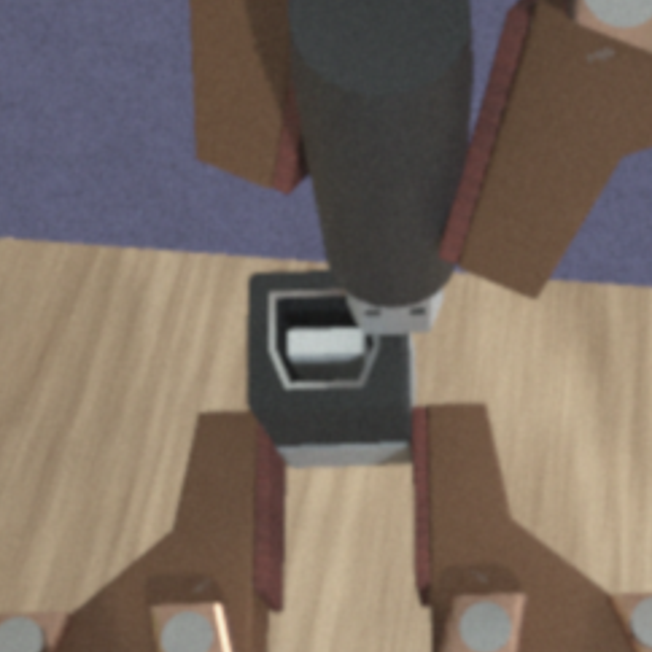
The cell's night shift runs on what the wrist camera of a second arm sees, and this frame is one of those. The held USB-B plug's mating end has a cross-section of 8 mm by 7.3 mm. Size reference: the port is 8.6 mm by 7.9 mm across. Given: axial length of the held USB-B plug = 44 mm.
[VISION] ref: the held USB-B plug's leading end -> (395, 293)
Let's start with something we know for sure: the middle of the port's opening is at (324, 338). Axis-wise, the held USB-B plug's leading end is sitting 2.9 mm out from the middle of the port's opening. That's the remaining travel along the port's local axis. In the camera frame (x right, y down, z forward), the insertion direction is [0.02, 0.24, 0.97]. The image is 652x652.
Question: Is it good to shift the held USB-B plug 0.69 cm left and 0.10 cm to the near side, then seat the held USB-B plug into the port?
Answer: No. Swing the held USB-B plug's back end 3° left, pivoting on its tip. Then make that move, and push it straight in.
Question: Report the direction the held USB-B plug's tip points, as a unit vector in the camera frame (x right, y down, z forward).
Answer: [-0.03, 0.24, 0.97]
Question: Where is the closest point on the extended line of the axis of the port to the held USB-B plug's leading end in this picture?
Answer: (319, 327)
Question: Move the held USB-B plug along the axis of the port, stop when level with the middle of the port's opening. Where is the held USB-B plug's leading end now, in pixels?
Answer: (397, 305)
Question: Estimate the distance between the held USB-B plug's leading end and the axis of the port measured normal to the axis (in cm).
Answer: 0.70 cm
